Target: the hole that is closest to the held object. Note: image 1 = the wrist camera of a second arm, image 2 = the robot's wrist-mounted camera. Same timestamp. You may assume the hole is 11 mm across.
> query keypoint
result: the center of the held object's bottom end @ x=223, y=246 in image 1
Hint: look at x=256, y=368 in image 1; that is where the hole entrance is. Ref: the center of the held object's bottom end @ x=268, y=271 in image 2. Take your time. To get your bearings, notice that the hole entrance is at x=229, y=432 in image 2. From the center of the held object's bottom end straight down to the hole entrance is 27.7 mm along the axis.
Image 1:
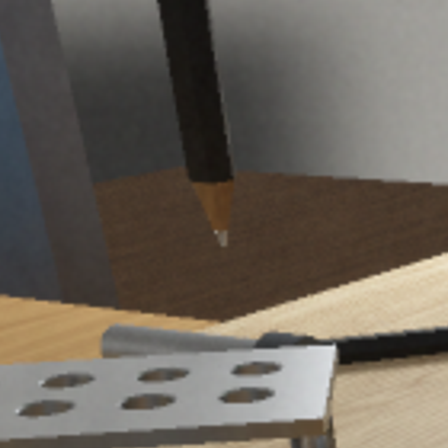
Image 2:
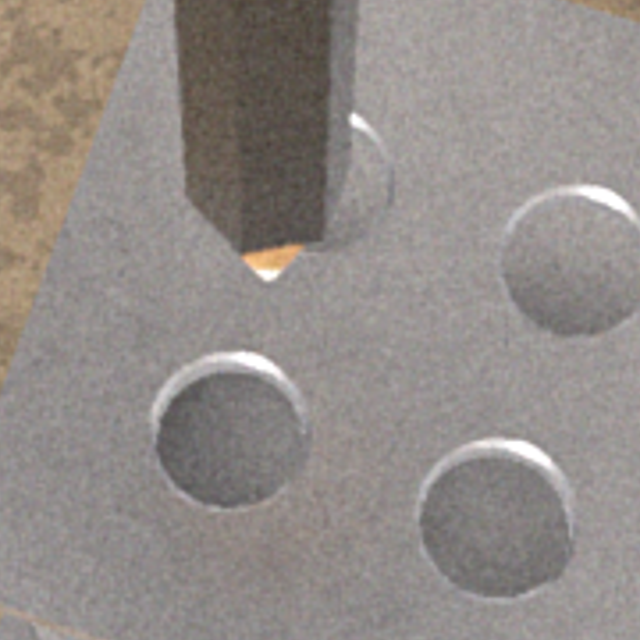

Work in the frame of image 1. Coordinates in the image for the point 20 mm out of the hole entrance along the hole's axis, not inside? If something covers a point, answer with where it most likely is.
x=240, y=277
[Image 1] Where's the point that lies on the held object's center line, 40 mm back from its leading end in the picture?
x=189, y=37
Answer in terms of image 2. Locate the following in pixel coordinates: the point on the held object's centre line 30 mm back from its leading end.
x=267, y=64
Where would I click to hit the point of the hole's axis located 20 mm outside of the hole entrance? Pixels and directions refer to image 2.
x=224, y=365
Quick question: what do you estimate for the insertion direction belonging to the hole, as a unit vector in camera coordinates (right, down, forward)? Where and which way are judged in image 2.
[0.04, 0.34, 0.94]
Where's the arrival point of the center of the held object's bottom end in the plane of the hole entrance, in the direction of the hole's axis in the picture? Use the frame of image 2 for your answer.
x=270, y=375
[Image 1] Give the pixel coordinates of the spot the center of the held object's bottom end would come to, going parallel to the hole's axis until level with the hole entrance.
x=246, y=375
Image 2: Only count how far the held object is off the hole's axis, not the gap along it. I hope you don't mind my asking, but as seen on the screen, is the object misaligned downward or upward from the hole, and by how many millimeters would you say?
Upward, 4.3 mm
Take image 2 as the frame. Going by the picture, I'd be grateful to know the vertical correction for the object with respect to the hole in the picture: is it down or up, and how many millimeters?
Down, 4.3 mm
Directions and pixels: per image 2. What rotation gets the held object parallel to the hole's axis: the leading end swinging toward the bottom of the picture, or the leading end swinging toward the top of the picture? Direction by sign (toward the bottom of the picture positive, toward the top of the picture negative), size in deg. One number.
-6.9
